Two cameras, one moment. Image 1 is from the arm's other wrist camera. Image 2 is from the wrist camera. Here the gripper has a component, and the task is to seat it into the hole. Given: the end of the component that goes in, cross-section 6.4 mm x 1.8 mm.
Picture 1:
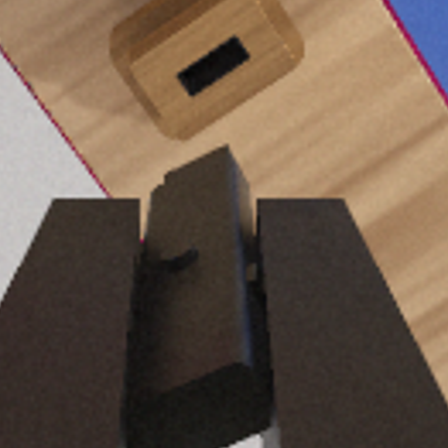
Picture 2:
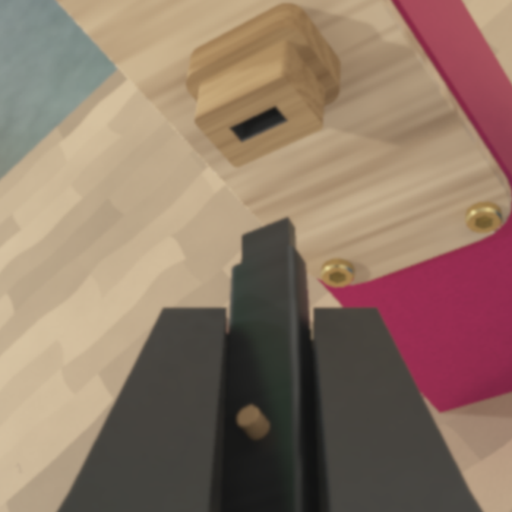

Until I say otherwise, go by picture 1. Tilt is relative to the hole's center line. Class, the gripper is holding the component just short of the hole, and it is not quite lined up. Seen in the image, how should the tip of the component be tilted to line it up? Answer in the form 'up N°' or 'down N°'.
down 4°

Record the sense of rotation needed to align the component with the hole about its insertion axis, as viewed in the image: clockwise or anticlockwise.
anticlockwise

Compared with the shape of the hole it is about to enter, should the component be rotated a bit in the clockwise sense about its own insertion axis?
No

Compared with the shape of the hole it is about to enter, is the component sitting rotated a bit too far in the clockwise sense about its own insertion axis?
Yes

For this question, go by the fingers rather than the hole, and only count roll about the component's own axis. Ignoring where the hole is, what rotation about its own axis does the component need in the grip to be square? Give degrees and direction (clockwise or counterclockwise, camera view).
27° clockwise

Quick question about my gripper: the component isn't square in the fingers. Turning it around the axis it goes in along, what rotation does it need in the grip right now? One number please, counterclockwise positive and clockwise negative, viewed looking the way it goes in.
-27°

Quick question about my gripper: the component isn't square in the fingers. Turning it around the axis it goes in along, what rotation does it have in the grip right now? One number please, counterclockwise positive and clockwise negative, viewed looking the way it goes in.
27°

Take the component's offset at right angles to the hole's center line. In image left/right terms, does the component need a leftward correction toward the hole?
No

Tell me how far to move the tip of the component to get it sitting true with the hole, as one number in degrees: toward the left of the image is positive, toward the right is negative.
4°

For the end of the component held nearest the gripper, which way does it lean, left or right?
left

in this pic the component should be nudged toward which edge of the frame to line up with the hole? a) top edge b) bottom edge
a

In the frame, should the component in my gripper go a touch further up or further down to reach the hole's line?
up
